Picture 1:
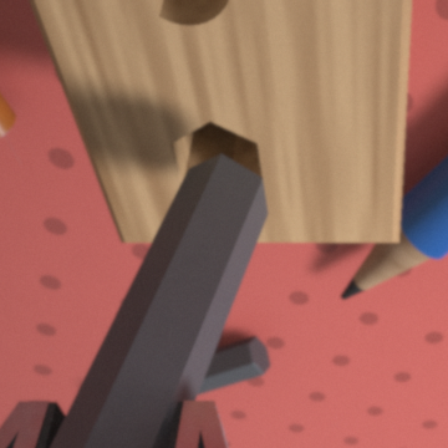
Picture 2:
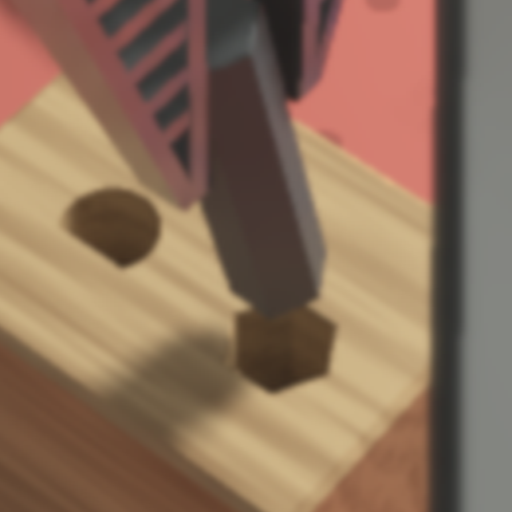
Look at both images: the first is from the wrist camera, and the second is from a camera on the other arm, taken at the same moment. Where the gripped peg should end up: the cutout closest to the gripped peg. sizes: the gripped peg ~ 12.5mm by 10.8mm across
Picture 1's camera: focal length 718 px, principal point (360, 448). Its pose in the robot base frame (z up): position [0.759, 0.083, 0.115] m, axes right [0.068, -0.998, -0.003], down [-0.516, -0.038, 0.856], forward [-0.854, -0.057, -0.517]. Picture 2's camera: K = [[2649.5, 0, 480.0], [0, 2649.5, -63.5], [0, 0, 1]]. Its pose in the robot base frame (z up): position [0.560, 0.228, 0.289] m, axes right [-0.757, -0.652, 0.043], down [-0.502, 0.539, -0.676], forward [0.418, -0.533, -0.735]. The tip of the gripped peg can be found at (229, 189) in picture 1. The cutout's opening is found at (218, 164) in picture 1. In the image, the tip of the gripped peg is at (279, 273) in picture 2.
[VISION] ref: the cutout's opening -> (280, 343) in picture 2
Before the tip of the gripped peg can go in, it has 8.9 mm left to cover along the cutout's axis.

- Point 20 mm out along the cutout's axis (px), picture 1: (203, 258)
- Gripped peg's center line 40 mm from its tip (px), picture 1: (129, 418)
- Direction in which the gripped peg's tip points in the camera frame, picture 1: [0.20, -0.84, 0.50]
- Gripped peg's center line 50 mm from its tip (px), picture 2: (213, 58)
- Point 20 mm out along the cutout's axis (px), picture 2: (278, 245)
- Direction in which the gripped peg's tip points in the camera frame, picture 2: [0.07, 0.55, 0.83]
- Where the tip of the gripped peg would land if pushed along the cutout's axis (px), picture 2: (280, 316)
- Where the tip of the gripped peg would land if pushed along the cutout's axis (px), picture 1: (235, 150)
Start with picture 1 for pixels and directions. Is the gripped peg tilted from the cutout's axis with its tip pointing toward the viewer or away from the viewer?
Toward
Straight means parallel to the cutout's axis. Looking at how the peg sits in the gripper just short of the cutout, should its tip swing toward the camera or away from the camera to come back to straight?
Its tip should swing 4° away from the camera.
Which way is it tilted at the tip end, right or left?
right
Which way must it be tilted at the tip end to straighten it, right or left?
left
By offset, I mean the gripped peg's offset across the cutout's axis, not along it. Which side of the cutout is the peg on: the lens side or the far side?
the lens side
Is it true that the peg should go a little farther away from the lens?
Yes
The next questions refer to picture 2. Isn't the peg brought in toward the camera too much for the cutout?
No
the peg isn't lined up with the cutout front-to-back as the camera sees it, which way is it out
back, away from the camera
